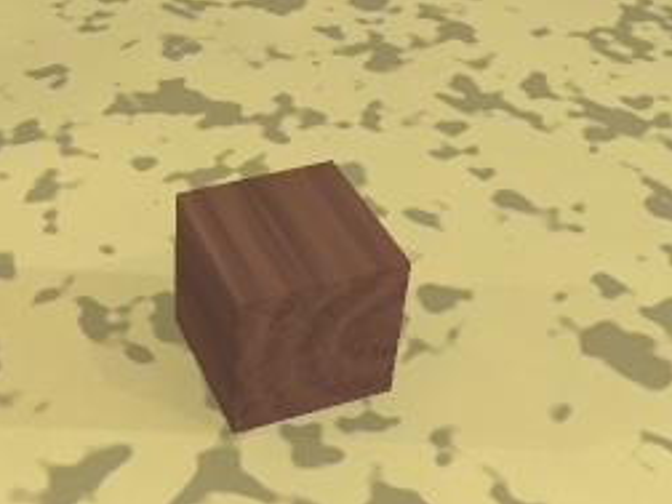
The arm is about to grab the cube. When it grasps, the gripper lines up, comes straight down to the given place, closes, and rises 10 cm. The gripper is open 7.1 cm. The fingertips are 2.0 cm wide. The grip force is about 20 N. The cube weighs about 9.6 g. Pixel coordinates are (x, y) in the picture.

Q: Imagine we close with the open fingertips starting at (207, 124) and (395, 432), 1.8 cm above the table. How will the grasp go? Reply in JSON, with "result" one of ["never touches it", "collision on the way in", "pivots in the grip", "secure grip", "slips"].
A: {"result": "secure grip"}
